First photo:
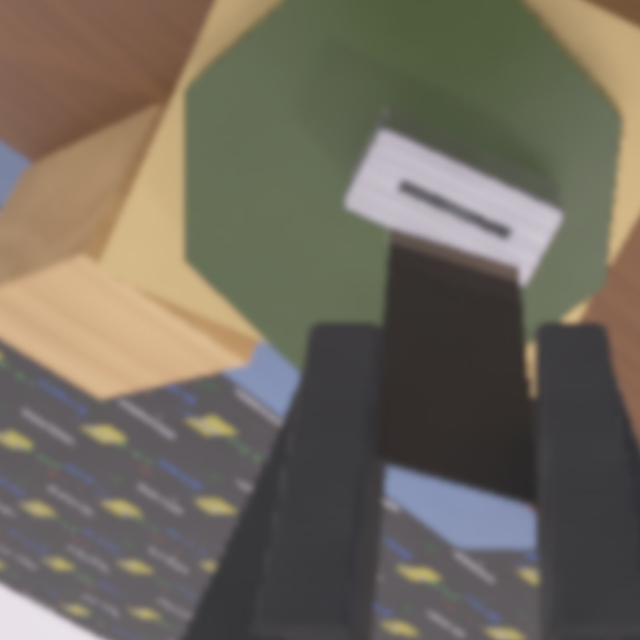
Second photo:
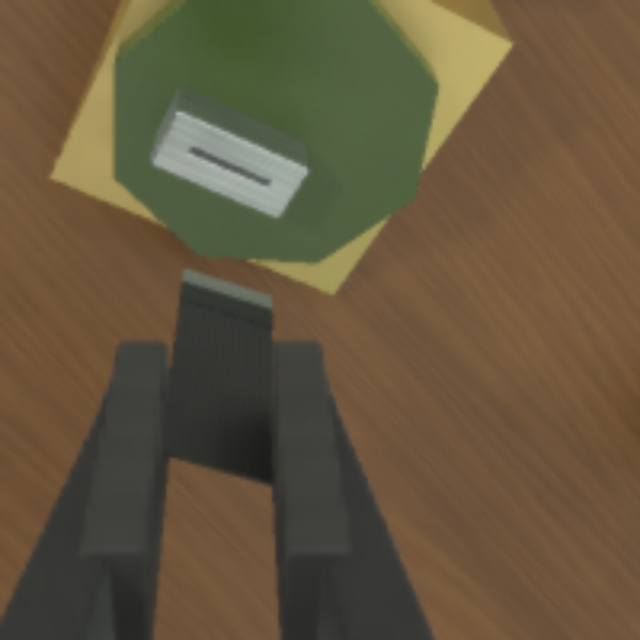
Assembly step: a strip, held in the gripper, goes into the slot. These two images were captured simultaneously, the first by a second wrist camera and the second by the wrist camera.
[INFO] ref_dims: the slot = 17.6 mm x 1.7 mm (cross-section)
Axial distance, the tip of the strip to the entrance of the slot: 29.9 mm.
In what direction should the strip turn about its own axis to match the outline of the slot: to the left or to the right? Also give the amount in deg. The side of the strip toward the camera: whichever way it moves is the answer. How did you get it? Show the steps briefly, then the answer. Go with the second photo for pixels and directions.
Across its tip, its midline runs from x=183, y=270 to x=271, y=298
Matched to the slot, that would run from x=185, y=266 to x=269, y=302
So it's rolled about 6° to the left
=> 6° right
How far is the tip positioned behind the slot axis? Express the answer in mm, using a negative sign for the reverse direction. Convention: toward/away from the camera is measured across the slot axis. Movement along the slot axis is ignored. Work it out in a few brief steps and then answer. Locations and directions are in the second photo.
The second photo: tip at x=227, y=284, slot at x=230, y=167
The first photo: tip at x=454, y=249, slot at x=455, y=210
Let g be the gap along the axis, d the offset away from the second photo's camera, and s the offset to the right in the second photo
s ≈ 0.3 mm
In the second photo it looks 20.9 mm out along the axis: 0.51 g + 0.86 d = 20.9
In the first photo it looks 4.9 mm out along the axis: 0.36 g - 0.93 d - 0.02 s = 4.9
Solving: g = 30.2 mm, d = 6.4 mm
=> 6.4
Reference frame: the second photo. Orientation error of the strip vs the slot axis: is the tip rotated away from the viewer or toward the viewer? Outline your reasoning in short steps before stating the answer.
If it were straight, the strip would be seen about 38° from end-on
It's seen about 33° from end-on
Its tail end leans 38 - 33 = 5° toward the viewer, so its tip points away from the viewer
=> away
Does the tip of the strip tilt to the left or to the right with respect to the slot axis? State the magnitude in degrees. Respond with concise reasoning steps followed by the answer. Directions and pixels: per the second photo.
Tip at x=227, y=284
30 mm back along its center line: x=221, y=391
If it were straight, that would be at x=224, y=403
The difference has a component of 2.8 px to the left
At about 6.52 px/mm, that's 2.8 / 6.52 = 0.4 mm
Its tail end leans asin(0.4 / 30) = 1° that way, so its tip points to the right
=> 1° right
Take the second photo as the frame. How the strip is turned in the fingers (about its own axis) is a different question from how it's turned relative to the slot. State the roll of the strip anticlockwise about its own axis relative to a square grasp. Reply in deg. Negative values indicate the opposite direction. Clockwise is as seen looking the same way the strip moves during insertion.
-20
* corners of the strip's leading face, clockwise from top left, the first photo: x=390, y=226, x=519, y=266, x=516, y=272, x=388, y=232
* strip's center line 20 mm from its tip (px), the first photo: x=455, y=334
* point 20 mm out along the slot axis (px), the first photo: x=455, y=265
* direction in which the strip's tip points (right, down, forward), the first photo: [-0.03, -0.42, 0.91]
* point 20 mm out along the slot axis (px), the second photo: x=228, y=223
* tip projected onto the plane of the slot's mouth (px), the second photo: x=230, y=195
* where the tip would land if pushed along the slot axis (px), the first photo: x=454, y=168
